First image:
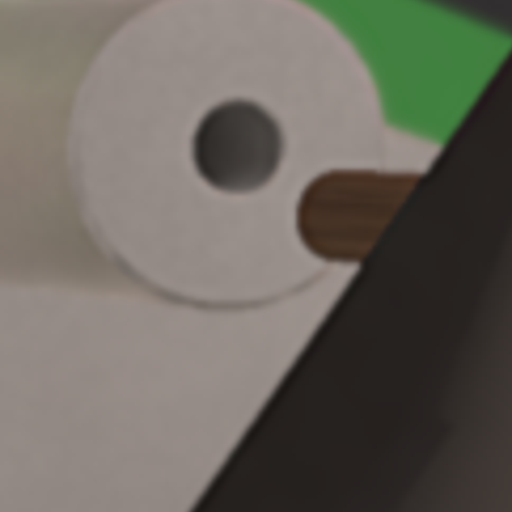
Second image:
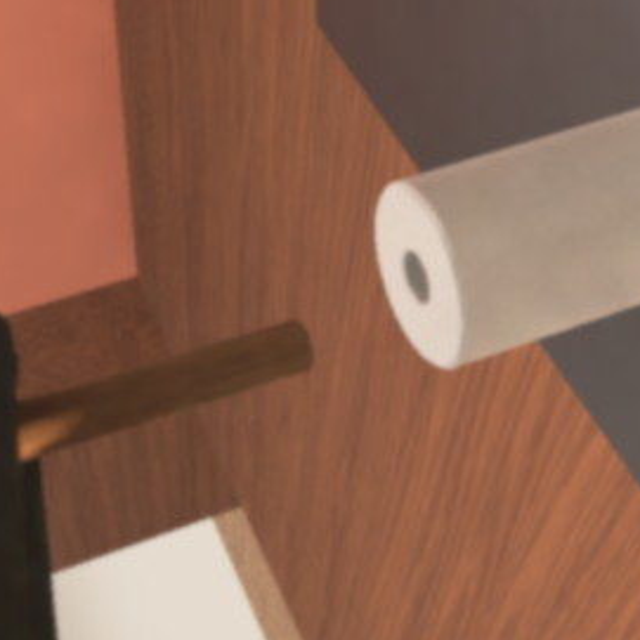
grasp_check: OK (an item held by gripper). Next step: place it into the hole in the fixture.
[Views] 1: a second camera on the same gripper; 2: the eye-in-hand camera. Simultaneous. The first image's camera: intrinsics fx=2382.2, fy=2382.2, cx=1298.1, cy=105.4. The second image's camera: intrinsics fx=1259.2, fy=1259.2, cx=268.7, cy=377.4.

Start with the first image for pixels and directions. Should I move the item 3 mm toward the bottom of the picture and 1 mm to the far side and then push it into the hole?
No. That move goes the wrong way. Move the item 3 mm toward the top of the picture and 1 mm to the far side. Then slide it straight in.
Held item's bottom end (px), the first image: (336, 215)
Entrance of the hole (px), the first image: (239, 148)
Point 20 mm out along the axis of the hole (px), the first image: (477, 155)
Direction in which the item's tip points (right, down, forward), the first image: [-0.79, -0.01, 0.61]
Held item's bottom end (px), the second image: (304, 344)
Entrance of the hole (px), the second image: (416, 277)
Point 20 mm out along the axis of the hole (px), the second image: (180, 353)
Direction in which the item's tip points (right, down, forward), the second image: [0.92, -0.29, 0.25]
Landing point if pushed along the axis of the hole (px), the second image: (434, 301)
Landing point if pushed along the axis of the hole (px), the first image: (212, 207)
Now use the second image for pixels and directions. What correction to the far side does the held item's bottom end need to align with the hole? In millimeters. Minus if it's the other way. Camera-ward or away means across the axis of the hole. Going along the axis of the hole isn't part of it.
2
